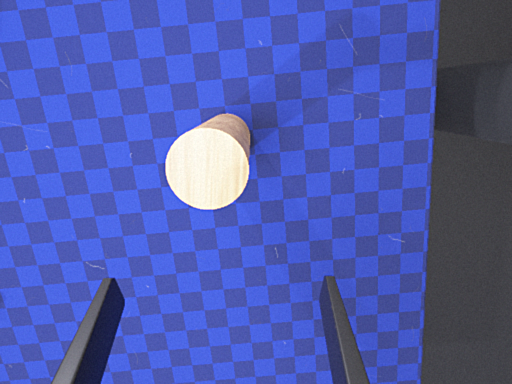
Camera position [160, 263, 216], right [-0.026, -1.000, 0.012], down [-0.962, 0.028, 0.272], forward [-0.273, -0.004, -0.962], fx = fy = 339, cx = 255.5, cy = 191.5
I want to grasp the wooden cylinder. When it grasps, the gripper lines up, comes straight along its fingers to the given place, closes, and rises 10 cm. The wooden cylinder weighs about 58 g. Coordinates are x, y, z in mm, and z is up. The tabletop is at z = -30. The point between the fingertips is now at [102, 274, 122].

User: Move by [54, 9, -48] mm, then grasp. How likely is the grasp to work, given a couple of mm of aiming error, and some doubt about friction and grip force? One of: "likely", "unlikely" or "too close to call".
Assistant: unlikely
